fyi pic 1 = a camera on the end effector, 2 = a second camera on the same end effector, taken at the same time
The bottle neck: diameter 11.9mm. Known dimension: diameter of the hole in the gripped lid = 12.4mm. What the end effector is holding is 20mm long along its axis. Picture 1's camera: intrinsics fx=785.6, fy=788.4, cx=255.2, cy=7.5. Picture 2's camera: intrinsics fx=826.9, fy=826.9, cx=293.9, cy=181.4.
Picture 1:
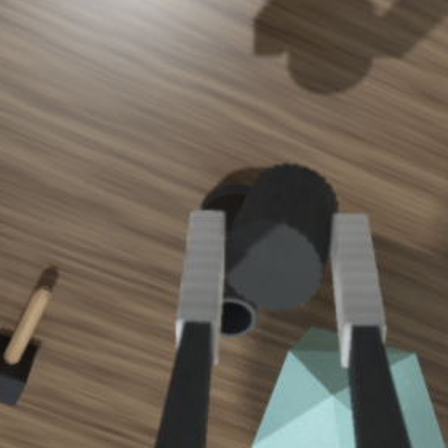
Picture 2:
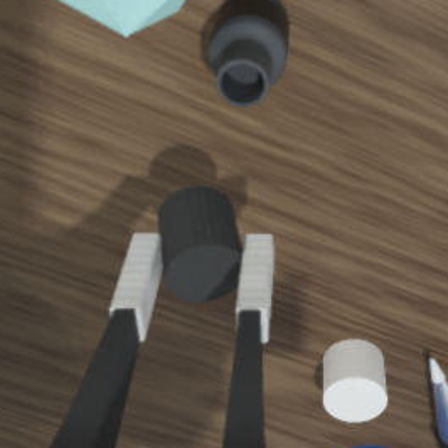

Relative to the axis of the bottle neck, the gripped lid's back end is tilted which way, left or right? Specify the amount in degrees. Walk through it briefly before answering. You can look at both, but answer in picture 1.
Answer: Leading end at (293, 204)
10 mm back along its center line: (282, 233)
If it were straight, that would be at (294, 239)
The difference has a component of 12.2 px left
At about 5.37 px/mm, that's 12.2 / 5.37 = 2.3 mm
Its back end leans asin(2.3 / 10) = 13° that way, so its leading end points right
So: Left, 13°
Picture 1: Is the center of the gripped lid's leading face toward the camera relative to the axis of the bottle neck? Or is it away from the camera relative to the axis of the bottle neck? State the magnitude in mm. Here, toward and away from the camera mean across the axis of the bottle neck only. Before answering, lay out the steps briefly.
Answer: Picture 1: leading end at (293, 204), bottle neck at (229, 318)
Picture 2: leading end at (195, 214), bottle neck at (242, 84)
Let g be the gap along the axis, d the offset away from picture 1's camera, and s the offset to the right in picture 1
s ≈ 12.8 mm
In picture 1 it looks -21.5 mm out along the axis: 0.73 g + 0.68 d - 0.03 s = -21.5
In picture 2 it looks 32.8 mm out along the axis: 0.45 g - 0.87 d + 0.18 s = 32.8
Solving: g = 2.5 mm, d = -33.8 mm
So: Toward, 33.8 mm
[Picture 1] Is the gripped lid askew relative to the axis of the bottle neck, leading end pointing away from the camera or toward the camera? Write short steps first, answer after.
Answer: If it were straight, the gripped lid would be seen about 40° from end-on
It's seen about 34° from end-on
Its back end leans 40 - 34 = 6° toward the camera, so its leading end points away from the camera
So: Away
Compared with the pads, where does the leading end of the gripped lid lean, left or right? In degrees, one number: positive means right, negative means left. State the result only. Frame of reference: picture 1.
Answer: 13
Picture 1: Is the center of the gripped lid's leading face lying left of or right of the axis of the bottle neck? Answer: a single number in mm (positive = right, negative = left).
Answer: 12.8
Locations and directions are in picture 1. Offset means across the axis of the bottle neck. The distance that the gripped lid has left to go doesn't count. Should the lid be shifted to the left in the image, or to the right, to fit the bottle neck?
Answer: It should be shifted to the left.
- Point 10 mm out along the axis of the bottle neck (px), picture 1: (227, 356)
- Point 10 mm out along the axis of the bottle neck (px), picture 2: (238, 105)
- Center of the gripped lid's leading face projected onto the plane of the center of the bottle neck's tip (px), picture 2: (197, 209)
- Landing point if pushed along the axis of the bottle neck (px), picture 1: (292, 196)
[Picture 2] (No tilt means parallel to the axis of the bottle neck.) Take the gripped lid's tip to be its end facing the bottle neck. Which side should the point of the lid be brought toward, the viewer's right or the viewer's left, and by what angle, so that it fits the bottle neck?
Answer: The viewer's right, 14°
